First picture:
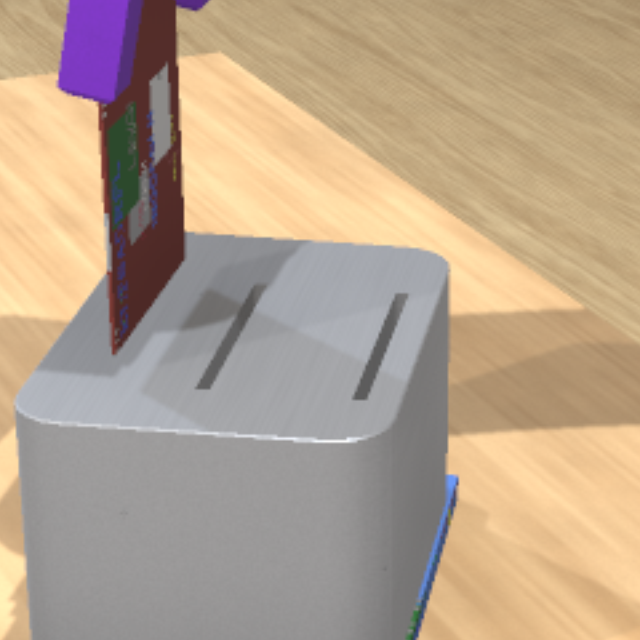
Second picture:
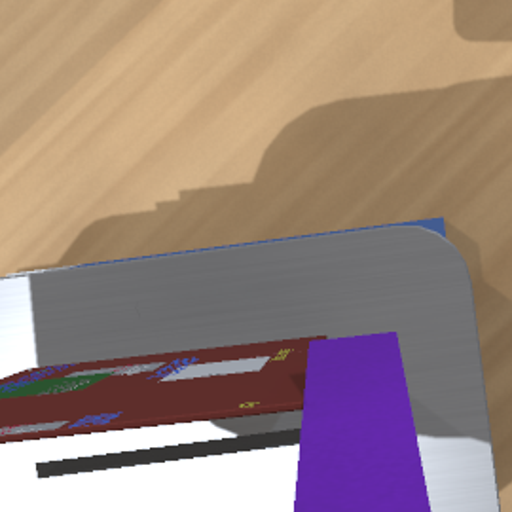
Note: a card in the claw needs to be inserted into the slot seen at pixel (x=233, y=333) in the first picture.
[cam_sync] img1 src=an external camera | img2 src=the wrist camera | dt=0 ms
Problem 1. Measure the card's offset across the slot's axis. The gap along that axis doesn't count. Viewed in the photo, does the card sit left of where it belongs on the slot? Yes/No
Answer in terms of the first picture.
Yes

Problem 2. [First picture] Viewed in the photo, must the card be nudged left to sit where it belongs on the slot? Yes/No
No

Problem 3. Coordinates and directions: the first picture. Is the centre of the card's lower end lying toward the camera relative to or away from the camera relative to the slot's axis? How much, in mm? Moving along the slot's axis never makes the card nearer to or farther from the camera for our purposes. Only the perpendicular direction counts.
away, 7 mm
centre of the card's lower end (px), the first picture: (150, 304)
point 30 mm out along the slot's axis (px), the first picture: (229, 206)
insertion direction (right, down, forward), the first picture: [-0.06, 0.92, 0.39]
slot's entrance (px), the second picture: (186, 451)
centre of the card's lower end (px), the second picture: (178, 354)
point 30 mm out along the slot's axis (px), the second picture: (156, 487)
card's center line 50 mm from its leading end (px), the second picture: (118, 389)
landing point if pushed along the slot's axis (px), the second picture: (182, 351)
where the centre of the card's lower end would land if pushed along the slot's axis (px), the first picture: (151, 324)
